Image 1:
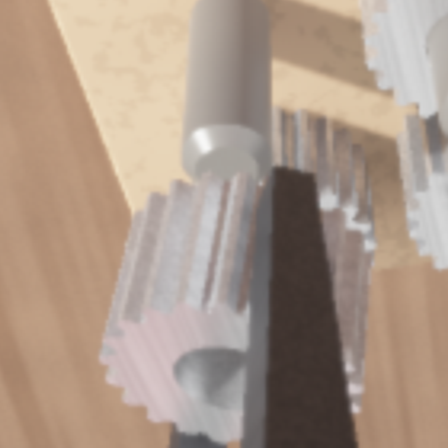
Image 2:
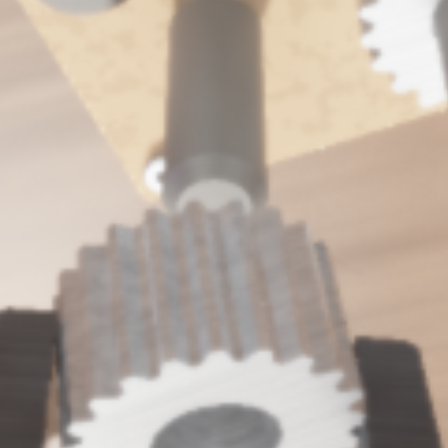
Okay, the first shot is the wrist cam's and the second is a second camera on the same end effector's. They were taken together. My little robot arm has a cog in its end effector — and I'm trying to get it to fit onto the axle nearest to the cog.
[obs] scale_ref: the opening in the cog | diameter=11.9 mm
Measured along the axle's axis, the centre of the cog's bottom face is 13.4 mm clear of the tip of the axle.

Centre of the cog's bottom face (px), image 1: (250, 249)
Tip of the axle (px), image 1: (226, 170)
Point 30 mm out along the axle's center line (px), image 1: (220, 388)
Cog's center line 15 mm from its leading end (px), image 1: (230, 375)
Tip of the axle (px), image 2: (214, 207)
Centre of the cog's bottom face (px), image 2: (193, 290)
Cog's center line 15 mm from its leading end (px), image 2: (215, 436)
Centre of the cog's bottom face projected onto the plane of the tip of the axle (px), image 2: (195, 188)
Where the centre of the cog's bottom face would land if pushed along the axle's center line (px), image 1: (250, 161)
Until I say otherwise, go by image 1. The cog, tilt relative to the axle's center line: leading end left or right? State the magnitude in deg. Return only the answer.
Right, 8 degrees
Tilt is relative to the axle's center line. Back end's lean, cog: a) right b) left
b
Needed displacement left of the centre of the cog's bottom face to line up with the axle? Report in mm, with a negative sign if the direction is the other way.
3
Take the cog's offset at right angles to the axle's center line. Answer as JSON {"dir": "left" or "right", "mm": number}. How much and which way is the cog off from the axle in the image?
{"dir": "right", "mm": 3}
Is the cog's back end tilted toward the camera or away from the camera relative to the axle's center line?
Away
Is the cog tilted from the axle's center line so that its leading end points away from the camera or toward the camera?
Toward
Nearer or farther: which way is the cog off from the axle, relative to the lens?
Nearer
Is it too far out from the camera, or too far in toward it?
Too far in toward the camera, 1 mm.
